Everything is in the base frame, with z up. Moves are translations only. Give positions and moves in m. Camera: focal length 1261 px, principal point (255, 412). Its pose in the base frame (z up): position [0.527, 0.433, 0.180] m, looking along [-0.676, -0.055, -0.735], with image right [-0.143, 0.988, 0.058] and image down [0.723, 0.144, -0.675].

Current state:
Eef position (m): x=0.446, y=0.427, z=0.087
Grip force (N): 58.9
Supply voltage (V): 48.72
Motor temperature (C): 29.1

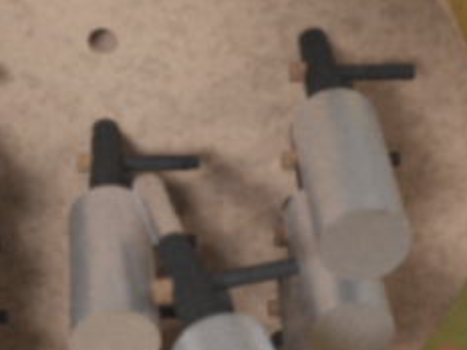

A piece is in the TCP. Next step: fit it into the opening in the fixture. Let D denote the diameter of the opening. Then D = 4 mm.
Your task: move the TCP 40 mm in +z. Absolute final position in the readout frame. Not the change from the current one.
x=0.446, y=0.427, z=0.127

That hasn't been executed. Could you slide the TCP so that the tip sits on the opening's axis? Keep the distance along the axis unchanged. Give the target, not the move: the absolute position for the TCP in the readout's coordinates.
x=0.447, y=0.423, z=0.091
